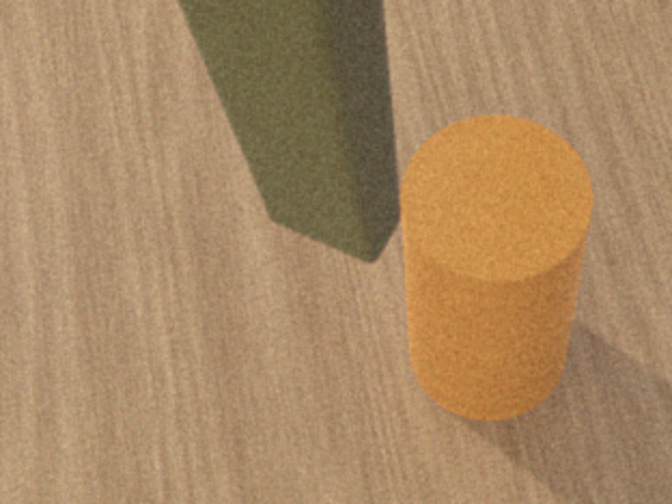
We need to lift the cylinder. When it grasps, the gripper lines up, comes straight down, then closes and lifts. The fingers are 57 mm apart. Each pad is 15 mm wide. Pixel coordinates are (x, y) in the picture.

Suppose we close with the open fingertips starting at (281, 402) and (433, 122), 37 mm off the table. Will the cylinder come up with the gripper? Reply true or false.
false
